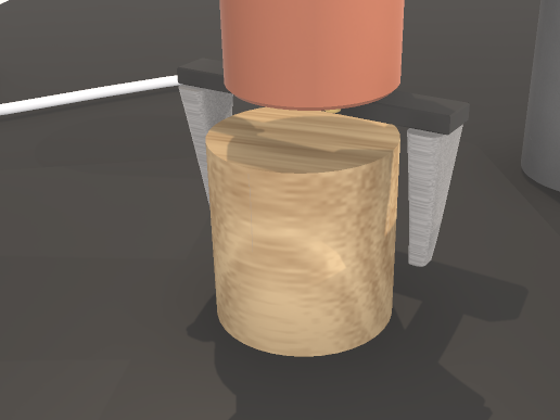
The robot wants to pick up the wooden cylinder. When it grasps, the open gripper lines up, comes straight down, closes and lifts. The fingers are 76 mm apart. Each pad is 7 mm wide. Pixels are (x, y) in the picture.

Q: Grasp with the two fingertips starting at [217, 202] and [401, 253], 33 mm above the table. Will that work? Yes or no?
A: Yes
